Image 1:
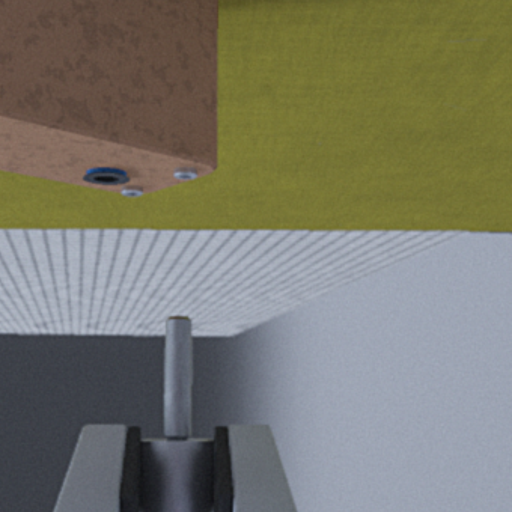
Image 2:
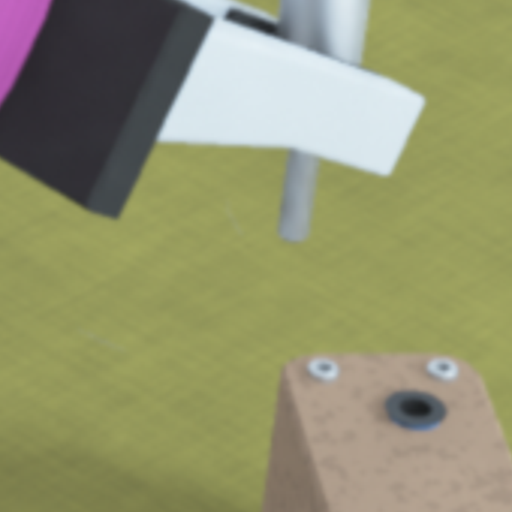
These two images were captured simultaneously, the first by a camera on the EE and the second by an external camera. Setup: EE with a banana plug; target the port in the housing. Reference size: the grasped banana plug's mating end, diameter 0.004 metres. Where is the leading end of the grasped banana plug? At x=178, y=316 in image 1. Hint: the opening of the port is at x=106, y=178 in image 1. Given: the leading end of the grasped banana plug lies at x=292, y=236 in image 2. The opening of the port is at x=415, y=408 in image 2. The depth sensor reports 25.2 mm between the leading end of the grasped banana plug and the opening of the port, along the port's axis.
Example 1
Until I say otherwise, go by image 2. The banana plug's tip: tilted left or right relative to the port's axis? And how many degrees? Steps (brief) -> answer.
Tip at x=292, y=236
30 mm back along its center line: x=320, y=30
If it were straight, that would be at x=320, y=30
The difference has a component of 0.0 px left
At about 8.15 px/mm, that's 0.0 / 8.15 = 0.0 mm
Its back end leans asin(0.0 / 30) = 0° that way
Answer: 0°
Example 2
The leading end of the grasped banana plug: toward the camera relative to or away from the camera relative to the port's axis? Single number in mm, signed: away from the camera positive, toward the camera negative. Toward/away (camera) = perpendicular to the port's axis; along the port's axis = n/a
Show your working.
Image 2: tip at x=292, y=236, port at x=415, y=408
Image 1: tip at x=178, y=316, port at x=106, y=178
Let g be the gap along the axis, d the offset away from image 2's camera, and s the offset to the right in image 2
s ≈ -18.7 mm
In image 2 it looks 18.8 mm out along the axis: 0.83 g + 0.55 d + 0.01 s = 18.8
In image 1 it looks 11.5 mm across the axis (right is positive): 0.67 d - 0.75 s = 11.5
Solving: g = 25.4 mm, d = -3.8 mm
Answer: -3.8
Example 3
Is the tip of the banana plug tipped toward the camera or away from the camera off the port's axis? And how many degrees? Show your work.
Tip at x=292, y=236
30 mm back along its center line: x=320, y=30
If it were straight, that would be at x=320, y=30
The difference has a component of 0.0 px toward the camera
At about 3.93 px/mm, that's 0.0 / 3.93 = 0.0 mm
Its back end leans asin(0.0 / 30) = 0° that way
Answer: 0°
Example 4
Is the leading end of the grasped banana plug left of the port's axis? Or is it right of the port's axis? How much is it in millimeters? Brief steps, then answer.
Tip at x=292, y=236, port at x=415, y=408
Gap along the axis ≈ 25.2 mm
Pushed straight in, it lands at x=270, y=401
Its miss has a component of 145.1 px left
Scale that way ≈ 7.76 px/mm
Offset = 145.1 / 7.76 = 18.7 mm
Answer: left, 18.7 mm
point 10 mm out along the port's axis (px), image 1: x=104, y=235
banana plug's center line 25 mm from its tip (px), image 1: x=176, y=490
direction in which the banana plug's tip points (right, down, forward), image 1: [0.00, -0.97, 0.22]
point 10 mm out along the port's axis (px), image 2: x=425, y=343
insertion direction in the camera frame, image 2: [-0.09, 0.87, 0.48]
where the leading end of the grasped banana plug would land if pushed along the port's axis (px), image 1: x=180, y=156
